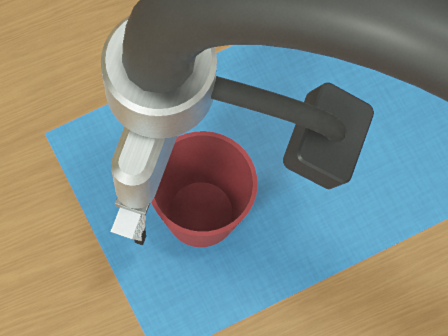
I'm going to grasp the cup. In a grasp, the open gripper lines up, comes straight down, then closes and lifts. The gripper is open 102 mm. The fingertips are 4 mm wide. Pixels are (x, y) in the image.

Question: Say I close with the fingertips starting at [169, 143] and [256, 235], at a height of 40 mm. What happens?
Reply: It's held firmly, and lifts cleanly.
